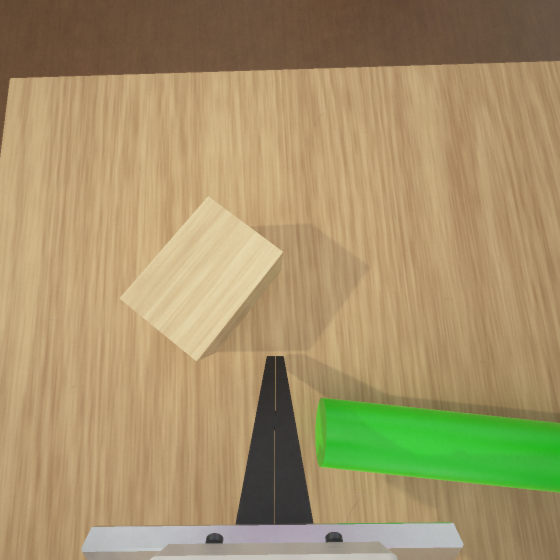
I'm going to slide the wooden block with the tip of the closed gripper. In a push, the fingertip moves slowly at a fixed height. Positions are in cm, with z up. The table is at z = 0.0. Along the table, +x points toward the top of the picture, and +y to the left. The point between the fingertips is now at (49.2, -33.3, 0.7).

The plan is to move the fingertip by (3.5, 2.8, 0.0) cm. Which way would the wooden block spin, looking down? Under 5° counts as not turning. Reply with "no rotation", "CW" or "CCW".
no rotation

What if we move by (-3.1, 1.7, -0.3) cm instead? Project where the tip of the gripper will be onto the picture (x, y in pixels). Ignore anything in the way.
(245, 414)

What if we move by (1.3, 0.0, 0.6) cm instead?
(275, 337)
